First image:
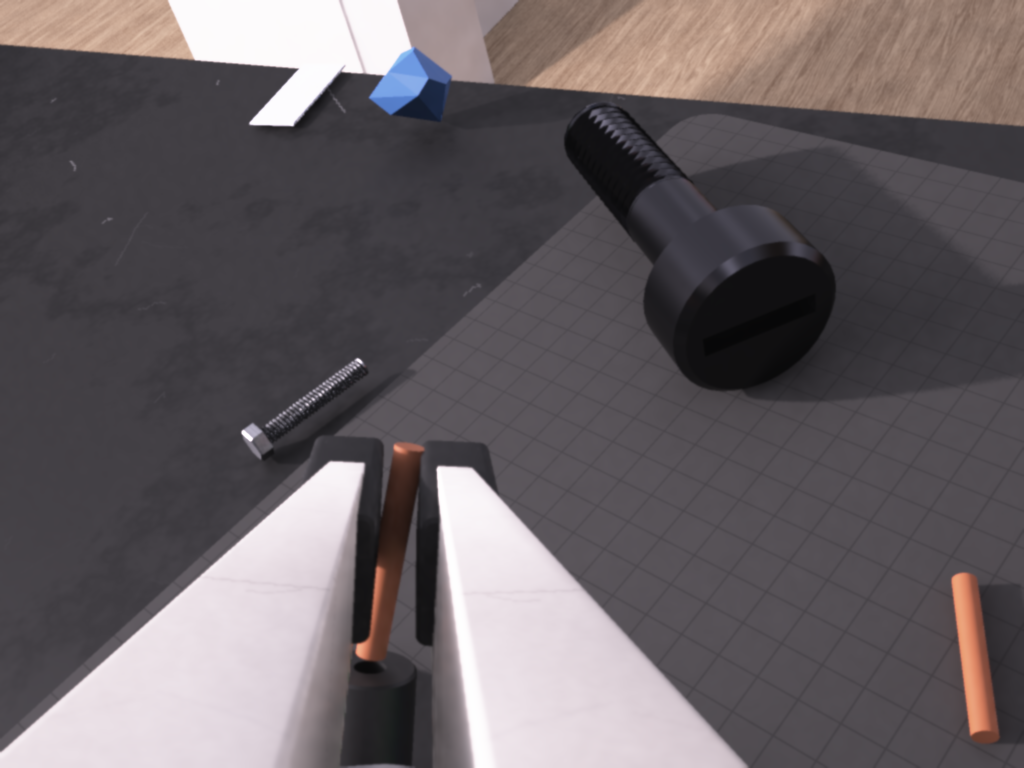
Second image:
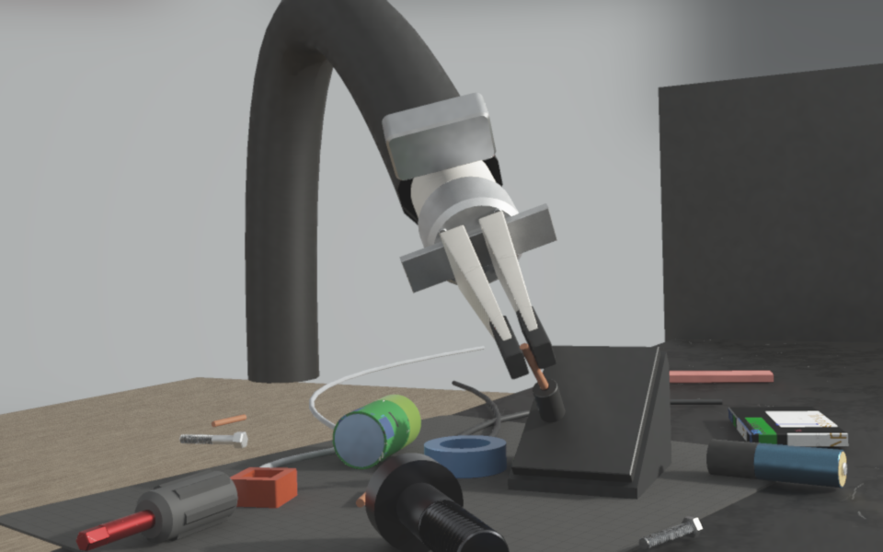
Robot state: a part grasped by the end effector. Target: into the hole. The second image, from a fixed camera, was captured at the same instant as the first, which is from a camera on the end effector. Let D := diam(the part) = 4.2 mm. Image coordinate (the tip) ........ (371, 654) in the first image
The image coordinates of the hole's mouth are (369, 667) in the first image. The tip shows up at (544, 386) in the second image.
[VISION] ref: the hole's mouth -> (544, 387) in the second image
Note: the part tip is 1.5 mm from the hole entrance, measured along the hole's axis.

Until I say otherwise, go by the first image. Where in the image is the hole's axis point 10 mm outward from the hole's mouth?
(373, 599)

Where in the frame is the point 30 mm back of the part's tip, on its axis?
(409, 449)

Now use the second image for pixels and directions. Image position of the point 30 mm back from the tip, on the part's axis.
(523, 346)

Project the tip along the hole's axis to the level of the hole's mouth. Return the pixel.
(545, 388)

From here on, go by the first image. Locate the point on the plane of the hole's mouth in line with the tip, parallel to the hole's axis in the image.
(370, 664)

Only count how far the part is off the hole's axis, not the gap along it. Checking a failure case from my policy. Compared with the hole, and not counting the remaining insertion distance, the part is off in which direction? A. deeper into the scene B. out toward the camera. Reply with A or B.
A

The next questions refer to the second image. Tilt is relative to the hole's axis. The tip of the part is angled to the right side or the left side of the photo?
It is angled to the right side.
